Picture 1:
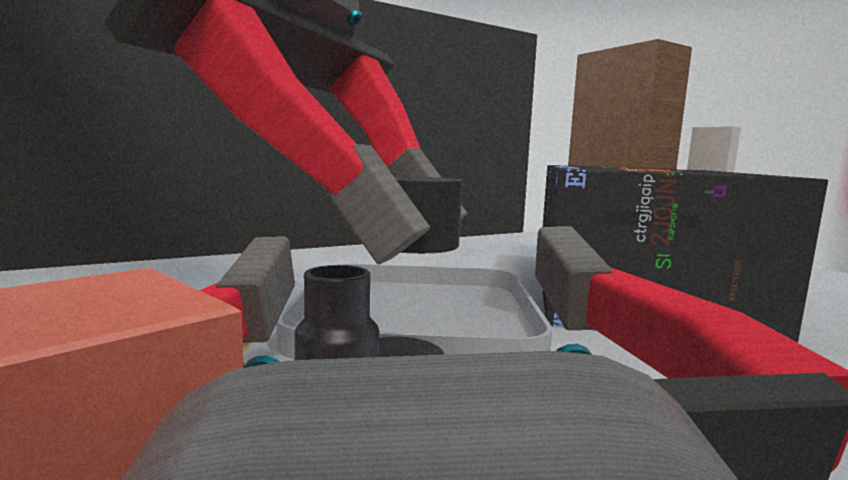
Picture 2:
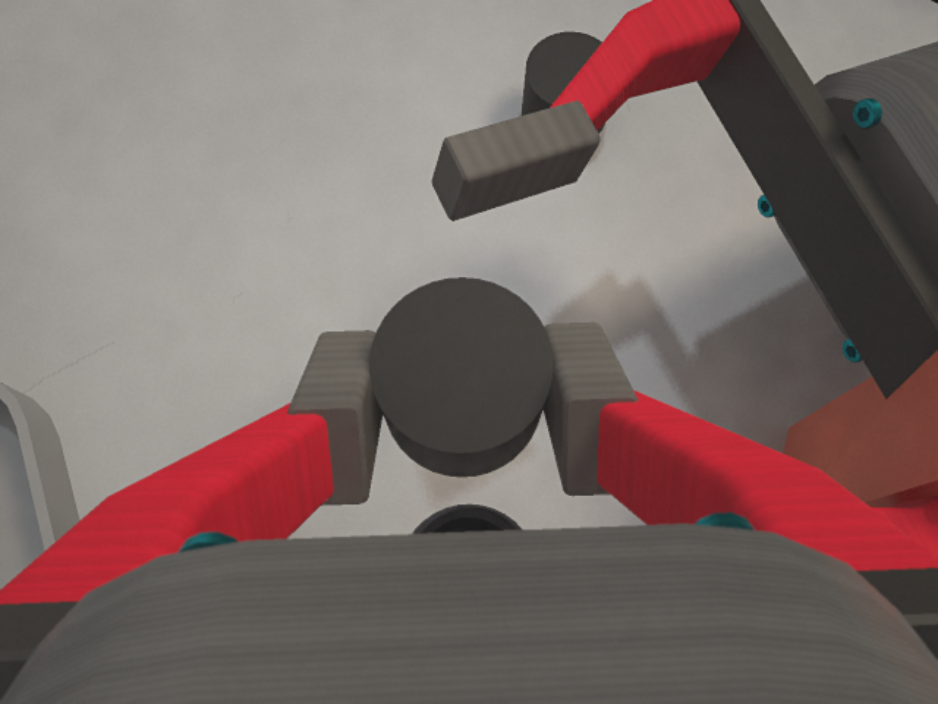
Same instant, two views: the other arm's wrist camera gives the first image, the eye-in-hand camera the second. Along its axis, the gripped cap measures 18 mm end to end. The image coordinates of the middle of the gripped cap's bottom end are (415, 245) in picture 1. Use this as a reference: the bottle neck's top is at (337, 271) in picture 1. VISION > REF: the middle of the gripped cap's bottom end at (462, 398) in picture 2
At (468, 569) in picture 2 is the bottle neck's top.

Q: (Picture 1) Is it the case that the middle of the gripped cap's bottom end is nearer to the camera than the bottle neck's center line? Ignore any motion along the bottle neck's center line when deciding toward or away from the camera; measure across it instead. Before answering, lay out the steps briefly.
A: Bottom at (415, 245), bottle neck at (337, 271)
Gap along the axis ≈ 10.6 mm
Pushed straight on, it lands at (414, 281)
Its miss has a component of 9.5 px nearer to the camera
Scale that way ≈ 0.85 px/mm
Offset = 9.5 / 0.85 = 11.2 mm
Answer: yes
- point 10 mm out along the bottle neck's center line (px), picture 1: (337, 239)
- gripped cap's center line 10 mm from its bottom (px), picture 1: (416, 209)
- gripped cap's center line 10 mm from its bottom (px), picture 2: (461, 380)
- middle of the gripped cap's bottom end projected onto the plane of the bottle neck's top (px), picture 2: (463, 415)
